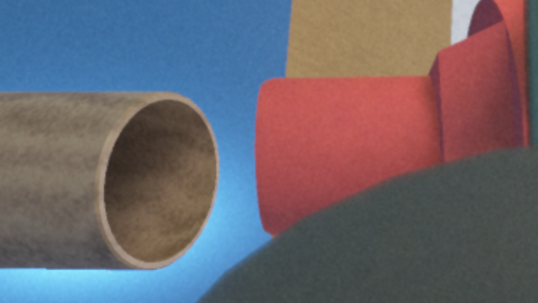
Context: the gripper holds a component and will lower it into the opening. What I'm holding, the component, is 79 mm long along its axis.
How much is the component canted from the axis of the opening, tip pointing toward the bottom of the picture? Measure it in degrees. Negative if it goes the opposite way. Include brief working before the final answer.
Tip at [266, 156]
30 mm back along its center line: [439, 147]
If it were straight, that would be at [435, 157]
The difference has a component of 12.4 px toward the top of the picture
At about 5.49 px/mm, that's 12.4 / 5.49 = 2.3 mm
Its rear end leans asin(2.3 / 30) = 4° that way, so its tip points toward the bottom of the picture
=> 4
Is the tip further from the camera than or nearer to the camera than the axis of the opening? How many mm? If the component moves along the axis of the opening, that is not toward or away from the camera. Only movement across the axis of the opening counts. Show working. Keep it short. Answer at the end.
Tip at [266, 156], opening at [167, 179]
Gap along the axis ≈ 22.0 mm
Pushed straight in, it lands at [144, 156]
Its miss has a component of 25.2 px nearer to the camera
Scale that way ≈ 3.87 px/mm
Offset = 25.2 / 3.87 = 6.5 mm
=> nearer, 6.5 mm
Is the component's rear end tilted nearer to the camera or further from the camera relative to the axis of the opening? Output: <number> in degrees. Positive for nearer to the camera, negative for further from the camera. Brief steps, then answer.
If it were straight, the component would be seen about 62° from end-on
It's seen about 83° from end-on
Its rear end leans 83 - 62 = 21° further from the camera, so its tip points nearer to the camera
=> -21
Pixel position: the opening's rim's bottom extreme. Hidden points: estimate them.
[160, 261]
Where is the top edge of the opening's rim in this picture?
[174, 99]
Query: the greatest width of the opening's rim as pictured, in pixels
165 px
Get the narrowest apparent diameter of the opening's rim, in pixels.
110 px
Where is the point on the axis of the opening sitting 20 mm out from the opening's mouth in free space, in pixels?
[272, 180]
